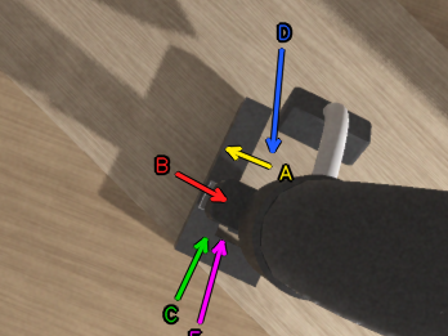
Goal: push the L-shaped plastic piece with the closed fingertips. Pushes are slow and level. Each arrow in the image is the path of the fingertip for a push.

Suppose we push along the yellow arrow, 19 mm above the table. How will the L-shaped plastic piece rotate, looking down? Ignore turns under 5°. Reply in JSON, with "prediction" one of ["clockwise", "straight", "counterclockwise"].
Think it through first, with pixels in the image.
The push goes from [269, 166] to [228, 149].
In the image, it goes mostly left.
The center of mass is at [224, 200].
The push's line passes above the center of mass.
Pushing left, above the center of mass, turns it counterclockwise.
Answer: {"prediction": "counterclockwise"}
